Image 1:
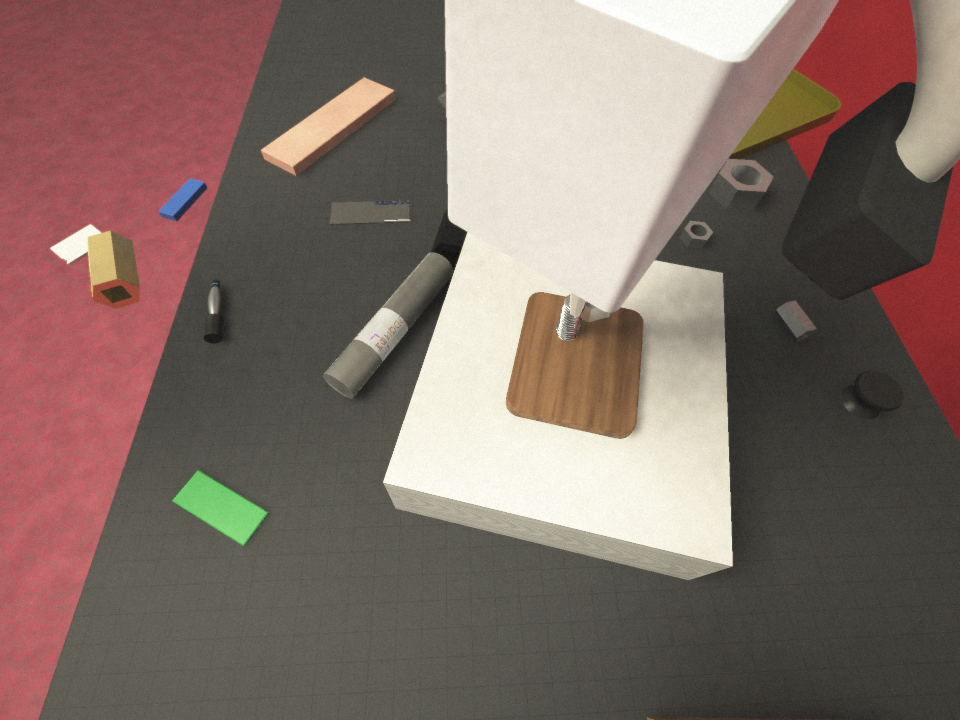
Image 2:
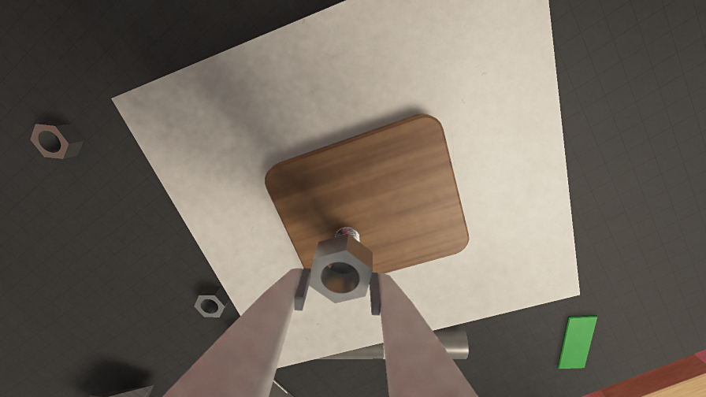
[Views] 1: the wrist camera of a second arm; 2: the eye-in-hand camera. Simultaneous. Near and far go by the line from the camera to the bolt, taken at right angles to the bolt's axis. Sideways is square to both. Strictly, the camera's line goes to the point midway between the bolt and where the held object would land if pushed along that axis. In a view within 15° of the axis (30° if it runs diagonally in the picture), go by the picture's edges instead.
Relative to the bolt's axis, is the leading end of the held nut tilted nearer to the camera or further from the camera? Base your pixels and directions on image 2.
nearer
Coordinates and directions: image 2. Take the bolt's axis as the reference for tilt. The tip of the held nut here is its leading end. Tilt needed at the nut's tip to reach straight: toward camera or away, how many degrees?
Away, 4°
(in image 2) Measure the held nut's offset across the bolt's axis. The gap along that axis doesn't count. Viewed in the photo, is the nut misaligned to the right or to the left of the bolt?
Left
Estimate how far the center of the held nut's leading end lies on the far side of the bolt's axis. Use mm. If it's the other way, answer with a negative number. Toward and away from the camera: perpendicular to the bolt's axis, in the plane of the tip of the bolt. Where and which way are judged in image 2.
-7.2
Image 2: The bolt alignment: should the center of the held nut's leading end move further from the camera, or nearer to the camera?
further
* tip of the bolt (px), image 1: [576, 302]
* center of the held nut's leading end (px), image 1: [590, 305]
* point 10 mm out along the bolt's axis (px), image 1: [580, 289]
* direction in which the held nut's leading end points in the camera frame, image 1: [0.01, 0.57, 0.82]
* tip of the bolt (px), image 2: [343, 272]
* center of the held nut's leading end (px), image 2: [343, 259]
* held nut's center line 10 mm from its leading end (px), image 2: [340, 277]
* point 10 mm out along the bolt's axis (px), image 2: [342, 289]
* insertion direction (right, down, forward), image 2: [0.03, -0.35, 0.94]
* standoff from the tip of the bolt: 2.3 mm
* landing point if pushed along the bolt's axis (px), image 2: [343, 255]
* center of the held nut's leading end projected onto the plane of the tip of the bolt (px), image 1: [589, 308]
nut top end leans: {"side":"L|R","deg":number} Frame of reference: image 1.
{"side":"L","deg":3}
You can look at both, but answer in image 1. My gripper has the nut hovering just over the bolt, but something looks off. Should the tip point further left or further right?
Further left.
